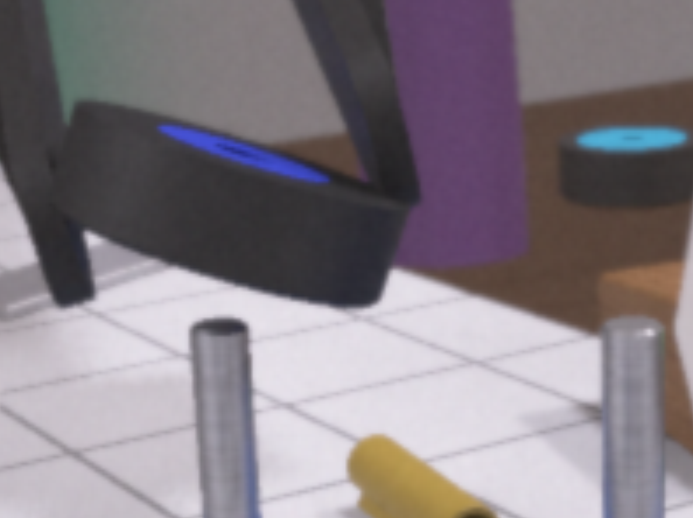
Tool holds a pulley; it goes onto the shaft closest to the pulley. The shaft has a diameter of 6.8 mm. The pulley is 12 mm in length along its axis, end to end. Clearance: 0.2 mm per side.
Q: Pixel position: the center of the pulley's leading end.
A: (213, 253)
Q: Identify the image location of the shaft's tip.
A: (218, 323)
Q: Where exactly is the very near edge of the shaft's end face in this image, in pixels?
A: (218, 330)
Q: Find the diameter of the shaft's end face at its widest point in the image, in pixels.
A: 51
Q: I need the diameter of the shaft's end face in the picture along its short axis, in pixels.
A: 13
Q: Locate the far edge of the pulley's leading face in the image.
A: (207, 227)
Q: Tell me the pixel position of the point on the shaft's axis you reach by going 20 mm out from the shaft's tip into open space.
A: (205, 145)
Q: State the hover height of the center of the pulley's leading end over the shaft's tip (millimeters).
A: 7
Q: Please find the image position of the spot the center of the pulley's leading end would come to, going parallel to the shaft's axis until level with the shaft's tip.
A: (217, 312)
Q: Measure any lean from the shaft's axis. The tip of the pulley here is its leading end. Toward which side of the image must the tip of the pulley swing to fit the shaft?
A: Right
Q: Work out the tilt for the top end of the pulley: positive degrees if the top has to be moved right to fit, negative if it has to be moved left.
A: -21°
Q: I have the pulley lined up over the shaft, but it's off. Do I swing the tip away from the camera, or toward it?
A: Away from the camera.
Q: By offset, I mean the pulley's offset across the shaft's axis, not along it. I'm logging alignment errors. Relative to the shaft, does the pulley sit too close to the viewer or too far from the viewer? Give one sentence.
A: It sits too far from the viewer.
